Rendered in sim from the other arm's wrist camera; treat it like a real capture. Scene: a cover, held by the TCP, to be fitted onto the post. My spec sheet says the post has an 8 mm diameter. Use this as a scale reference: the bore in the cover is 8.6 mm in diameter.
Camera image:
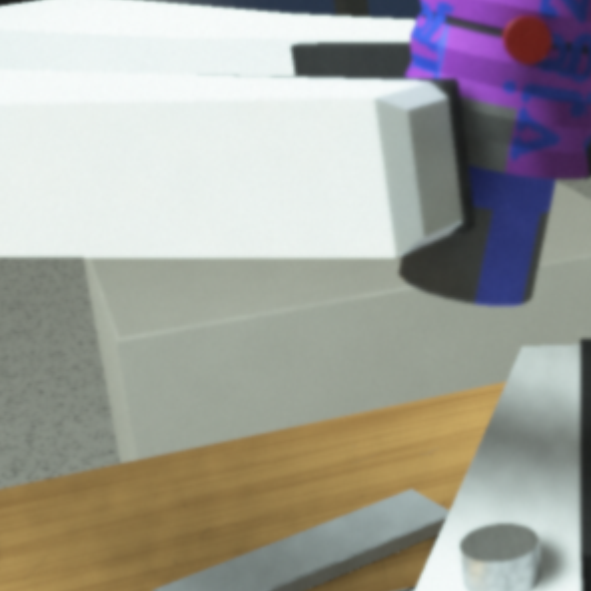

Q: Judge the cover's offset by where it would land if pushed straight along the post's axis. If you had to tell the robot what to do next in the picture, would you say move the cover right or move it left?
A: I'd say move it right.

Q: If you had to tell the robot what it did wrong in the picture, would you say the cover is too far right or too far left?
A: I'd say it's too far left.

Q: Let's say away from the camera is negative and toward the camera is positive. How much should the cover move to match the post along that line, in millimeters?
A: +0.9 mm

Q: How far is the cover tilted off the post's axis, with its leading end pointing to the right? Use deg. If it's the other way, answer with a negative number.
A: -15

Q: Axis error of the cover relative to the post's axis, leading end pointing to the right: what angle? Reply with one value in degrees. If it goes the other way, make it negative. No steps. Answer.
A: -15

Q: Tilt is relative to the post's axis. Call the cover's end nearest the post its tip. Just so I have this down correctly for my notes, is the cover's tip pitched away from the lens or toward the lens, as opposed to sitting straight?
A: Toward

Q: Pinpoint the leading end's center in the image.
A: (465, 286)

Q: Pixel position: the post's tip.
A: (499, 542)

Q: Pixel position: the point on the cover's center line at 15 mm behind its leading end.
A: (495, 130)

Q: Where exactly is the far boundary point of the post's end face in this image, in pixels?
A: (497, 523)

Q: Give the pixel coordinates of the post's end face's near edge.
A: (500, 562)

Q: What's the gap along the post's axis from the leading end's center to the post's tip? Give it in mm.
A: 26.7 mm

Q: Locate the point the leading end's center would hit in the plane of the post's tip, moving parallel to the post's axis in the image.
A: (486, 539)

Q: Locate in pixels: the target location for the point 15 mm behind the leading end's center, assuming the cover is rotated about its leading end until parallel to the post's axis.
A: (451, 129)
